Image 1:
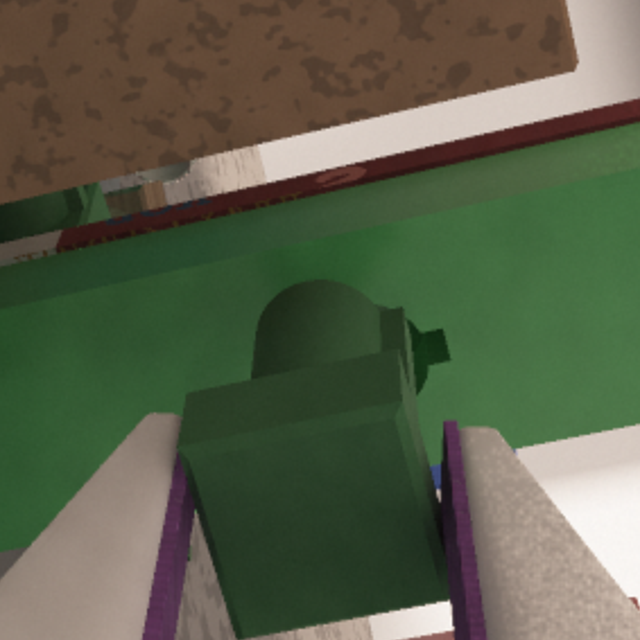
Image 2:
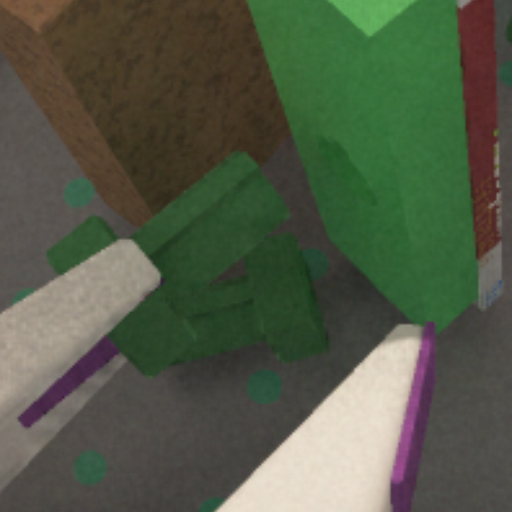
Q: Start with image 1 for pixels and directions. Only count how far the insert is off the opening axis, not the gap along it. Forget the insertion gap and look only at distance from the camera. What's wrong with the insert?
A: Too close to the camera.
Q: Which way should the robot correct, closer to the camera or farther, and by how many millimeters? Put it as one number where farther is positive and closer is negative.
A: +8.8 mm
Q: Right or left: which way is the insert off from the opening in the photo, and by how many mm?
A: Left, 5.1 mm
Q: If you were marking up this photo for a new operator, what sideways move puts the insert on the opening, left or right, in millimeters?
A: Right, 5.1 mm
